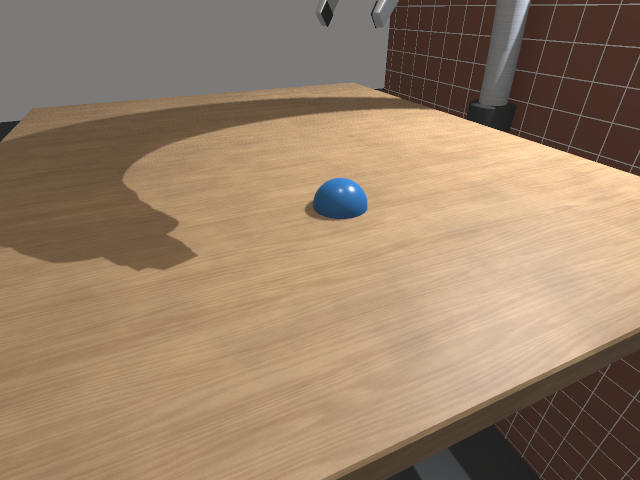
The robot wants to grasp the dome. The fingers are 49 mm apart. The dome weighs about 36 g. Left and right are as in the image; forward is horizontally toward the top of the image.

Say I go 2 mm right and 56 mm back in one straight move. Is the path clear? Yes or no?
Yes
